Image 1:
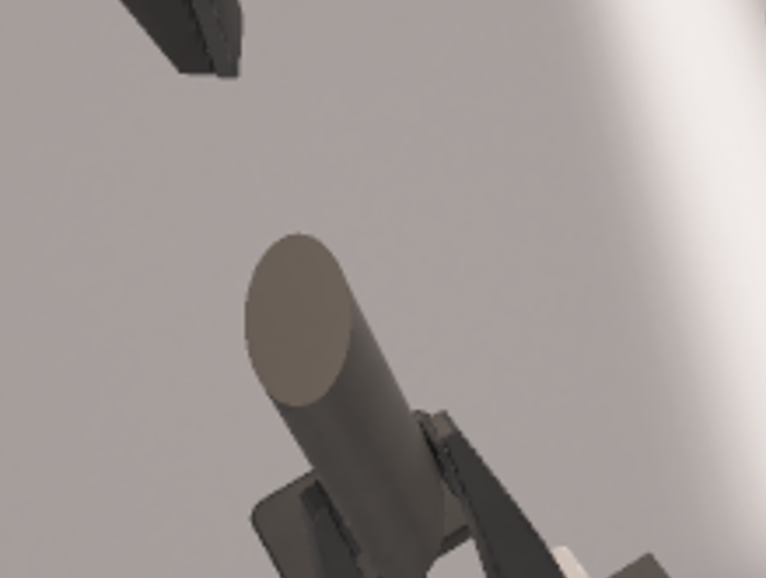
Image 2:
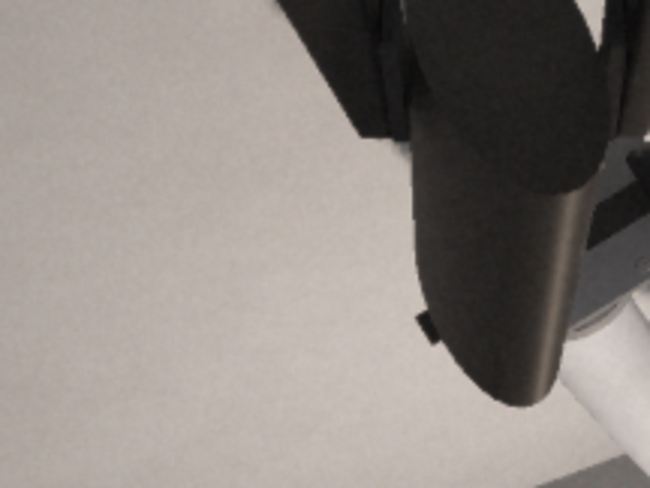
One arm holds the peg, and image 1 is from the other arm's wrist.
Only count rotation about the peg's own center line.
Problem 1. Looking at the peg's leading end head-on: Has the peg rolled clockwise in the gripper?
yes
